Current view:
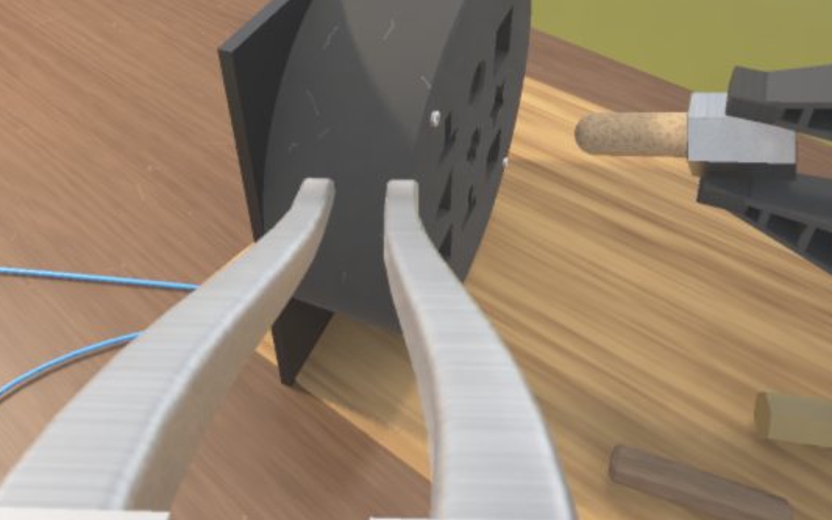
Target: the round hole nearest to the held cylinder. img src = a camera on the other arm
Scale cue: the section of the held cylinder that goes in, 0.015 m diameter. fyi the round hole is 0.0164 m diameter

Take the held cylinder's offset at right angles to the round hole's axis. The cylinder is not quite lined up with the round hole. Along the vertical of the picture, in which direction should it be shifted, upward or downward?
Upward
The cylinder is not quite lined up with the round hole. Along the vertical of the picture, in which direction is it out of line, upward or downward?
Downward
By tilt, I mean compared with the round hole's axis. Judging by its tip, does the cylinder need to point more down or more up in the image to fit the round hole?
up
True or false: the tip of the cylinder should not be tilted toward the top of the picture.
False
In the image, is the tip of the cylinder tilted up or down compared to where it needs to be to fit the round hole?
down
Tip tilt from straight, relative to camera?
10° away from the camera.
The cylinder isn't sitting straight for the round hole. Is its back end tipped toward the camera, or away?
Toward
